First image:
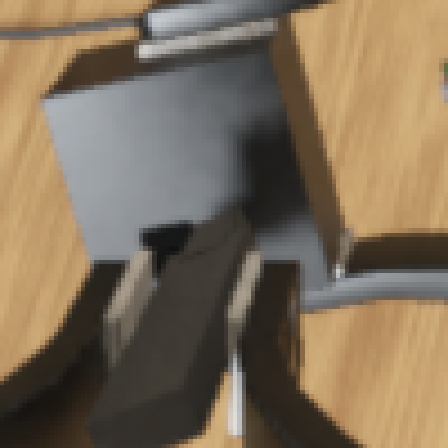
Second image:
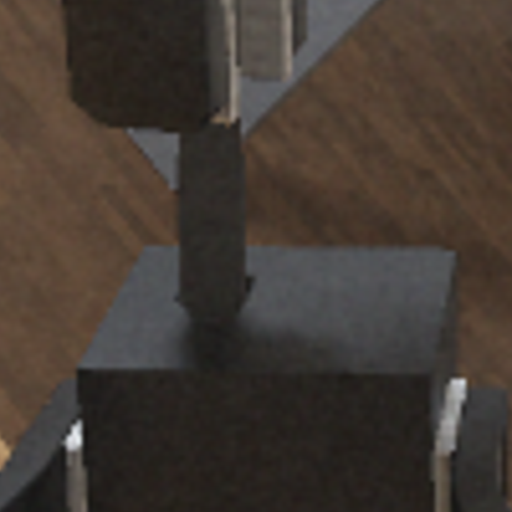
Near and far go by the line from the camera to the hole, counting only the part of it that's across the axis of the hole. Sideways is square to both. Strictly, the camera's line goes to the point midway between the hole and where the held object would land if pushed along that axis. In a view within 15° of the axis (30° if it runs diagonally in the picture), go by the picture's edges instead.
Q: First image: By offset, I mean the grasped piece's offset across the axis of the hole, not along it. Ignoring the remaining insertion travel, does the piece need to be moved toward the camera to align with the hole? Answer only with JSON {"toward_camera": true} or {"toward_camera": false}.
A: {"toward_camera": false}
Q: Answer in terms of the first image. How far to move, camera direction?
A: 4.5 mm away from the camera.
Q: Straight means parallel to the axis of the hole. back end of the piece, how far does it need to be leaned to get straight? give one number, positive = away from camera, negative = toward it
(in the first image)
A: +2°
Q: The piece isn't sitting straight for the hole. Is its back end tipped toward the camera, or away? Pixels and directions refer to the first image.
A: Toward
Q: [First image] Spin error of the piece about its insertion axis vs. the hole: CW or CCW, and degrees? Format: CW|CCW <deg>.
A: CCW 10
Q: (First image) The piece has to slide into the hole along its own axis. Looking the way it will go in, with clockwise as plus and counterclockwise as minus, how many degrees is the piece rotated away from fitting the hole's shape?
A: -10°
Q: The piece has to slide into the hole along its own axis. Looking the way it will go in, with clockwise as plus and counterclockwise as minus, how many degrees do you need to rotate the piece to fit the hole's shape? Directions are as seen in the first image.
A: +10°
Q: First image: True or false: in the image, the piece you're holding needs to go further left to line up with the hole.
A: True
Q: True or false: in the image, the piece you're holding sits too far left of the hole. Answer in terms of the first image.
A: False
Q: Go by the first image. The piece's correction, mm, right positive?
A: -4.4 mm
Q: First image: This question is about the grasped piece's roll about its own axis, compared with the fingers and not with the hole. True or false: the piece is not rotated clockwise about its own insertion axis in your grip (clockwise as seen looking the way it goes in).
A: True
